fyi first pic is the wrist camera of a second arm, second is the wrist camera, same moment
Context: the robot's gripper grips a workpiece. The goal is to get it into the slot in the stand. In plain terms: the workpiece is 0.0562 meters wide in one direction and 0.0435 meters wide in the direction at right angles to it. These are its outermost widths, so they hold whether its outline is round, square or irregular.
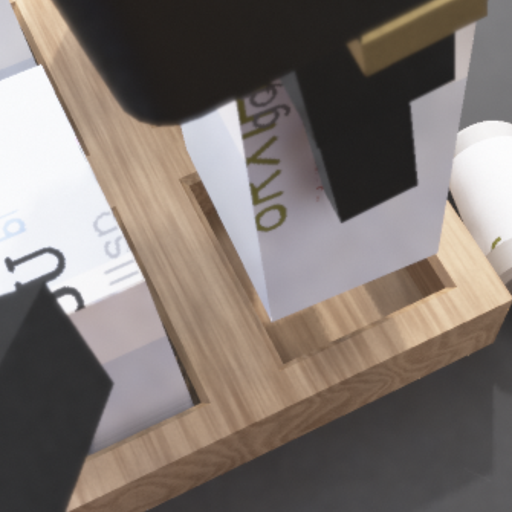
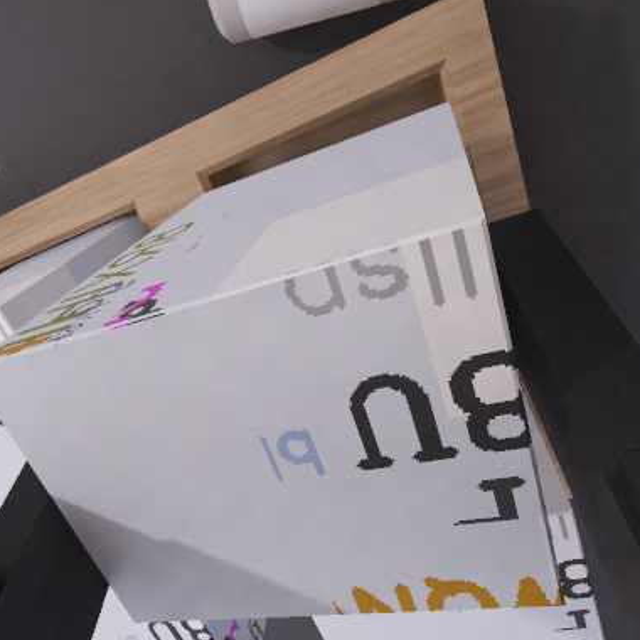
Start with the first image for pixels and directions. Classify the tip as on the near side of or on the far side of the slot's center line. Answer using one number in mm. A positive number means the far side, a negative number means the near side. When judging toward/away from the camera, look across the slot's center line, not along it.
-1

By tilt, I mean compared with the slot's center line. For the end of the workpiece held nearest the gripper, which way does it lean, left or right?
left

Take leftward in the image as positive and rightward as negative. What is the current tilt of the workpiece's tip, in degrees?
-2°

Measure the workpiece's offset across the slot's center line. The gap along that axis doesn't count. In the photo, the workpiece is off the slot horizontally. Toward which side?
The left side

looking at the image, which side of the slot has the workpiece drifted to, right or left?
left

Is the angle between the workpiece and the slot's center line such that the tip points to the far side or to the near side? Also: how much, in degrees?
near side, 4 deg

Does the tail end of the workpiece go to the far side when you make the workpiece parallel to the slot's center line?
no

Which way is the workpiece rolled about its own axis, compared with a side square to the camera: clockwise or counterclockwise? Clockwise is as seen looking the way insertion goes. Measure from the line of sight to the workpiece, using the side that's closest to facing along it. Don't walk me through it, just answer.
counterclockwise

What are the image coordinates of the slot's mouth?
(313, 231)

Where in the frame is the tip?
(307, 200)

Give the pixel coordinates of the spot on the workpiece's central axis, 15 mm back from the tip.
(304, 163)

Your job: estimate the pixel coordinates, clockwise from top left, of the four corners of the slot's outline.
(187, 181), (339, 116), (446, 284), (283, 361)

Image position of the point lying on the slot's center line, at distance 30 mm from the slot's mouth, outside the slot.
(312, 167)

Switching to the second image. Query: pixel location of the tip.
(345, 245)

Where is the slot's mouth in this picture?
(347, 221)

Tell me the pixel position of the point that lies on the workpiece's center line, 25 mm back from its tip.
(330, 284)

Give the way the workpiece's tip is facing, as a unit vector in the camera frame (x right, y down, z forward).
[0.25, -0.50, 0.83]

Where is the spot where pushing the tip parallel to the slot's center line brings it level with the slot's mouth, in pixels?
(348, 226)

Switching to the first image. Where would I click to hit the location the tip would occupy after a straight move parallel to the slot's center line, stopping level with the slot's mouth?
(307, 233)
